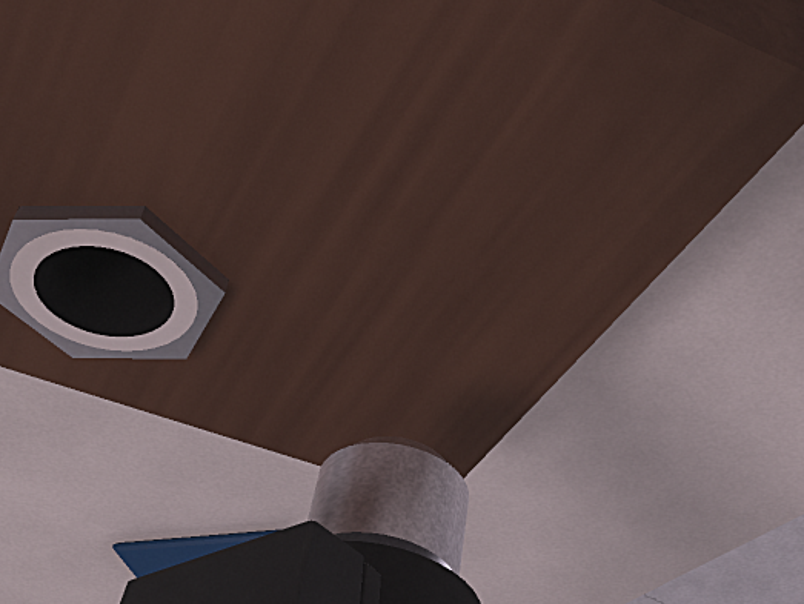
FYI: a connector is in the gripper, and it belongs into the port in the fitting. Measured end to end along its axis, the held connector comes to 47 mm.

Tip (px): (397, 467)
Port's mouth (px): (104, 292)
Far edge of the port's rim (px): (100, 334)
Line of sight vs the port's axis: 54°
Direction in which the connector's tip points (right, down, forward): [0.11, -0.58, 0.80]
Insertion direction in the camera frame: [0.04, -0.61, 0.79]
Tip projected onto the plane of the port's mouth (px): (410, 339)
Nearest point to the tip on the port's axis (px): (55, 419)
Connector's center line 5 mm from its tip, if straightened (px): (392, 513)
